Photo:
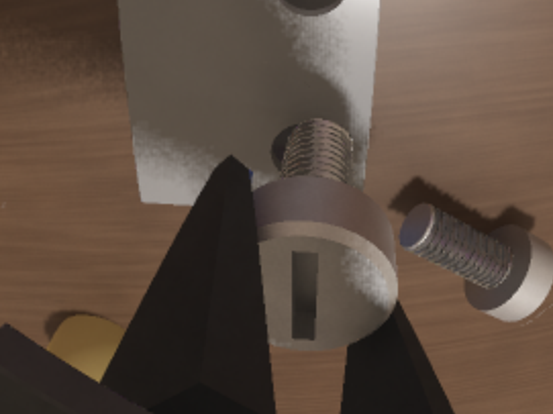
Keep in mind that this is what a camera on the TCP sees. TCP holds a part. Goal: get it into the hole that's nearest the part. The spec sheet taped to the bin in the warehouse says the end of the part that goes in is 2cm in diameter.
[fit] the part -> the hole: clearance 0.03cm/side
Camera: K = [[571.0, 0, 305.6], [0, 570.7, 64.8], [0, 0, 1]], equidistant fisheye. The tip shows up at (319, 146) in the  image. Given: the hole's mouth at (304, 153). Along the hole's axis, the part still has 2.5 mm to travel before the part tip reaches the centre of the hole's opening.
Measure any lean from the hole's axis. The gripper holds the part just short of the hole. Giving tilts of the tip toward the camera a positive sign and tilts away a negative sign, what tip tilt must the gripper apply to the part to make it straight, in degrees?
+2°
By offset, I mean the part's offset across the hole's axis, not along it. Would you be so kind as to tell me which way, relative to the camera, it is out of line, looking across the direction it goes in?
Toward the camera
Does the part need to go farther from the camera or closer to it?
Farther from the camera, by 4 mm.
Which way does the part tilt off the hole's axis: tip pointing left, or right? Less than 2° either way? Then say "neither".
Right
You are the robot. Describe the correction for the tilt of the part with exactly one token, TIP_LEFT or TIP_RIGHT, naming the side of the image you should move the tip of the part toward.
TIP_LEFT
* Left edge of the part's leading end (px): (289, 146)
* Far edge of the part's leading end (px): (320, 172)
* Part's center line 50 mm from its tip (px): (308, 261)
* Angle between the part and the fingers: 4°
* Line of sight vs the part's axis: 31°
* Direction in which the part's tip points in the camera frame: [0.07, -0.38, 0.92]
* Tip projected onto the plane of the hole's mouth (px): (319, 142)
